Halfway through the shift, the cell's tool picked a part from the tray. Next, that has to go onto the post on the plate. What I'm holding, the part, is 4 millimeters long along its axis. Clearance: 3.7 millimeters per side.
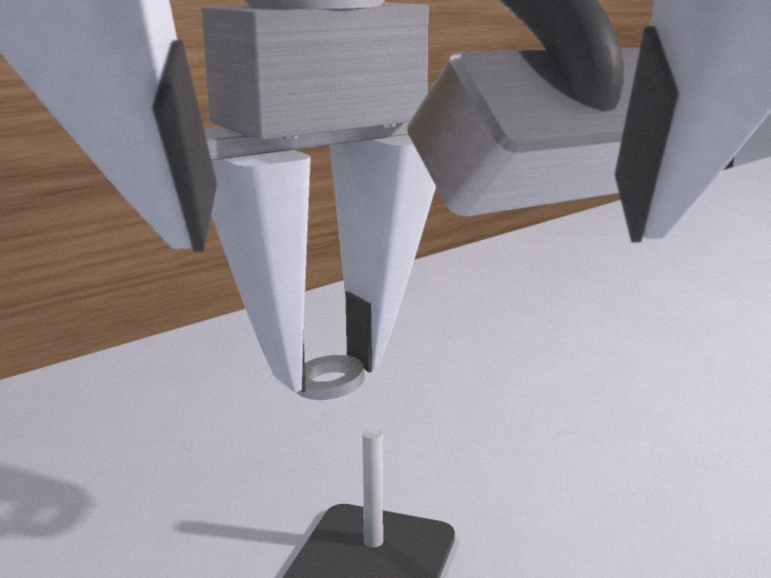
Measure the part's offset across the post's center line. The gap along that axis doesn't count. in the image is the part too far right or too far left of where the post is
too far left
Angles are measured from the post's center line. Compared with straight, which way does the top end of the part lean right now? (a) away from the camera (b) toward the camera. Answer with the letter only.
b
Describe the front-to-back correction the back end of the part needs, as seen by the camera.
Leaning away from the camera
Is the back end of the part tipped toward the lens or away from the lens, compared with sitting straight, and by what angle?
Toward the lens, 2°
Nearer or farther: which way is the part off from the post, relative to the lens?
Farther
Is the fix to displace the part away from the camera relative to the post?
No
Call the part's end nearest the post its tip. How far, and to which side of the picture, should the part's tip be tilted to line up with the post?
7° to the left
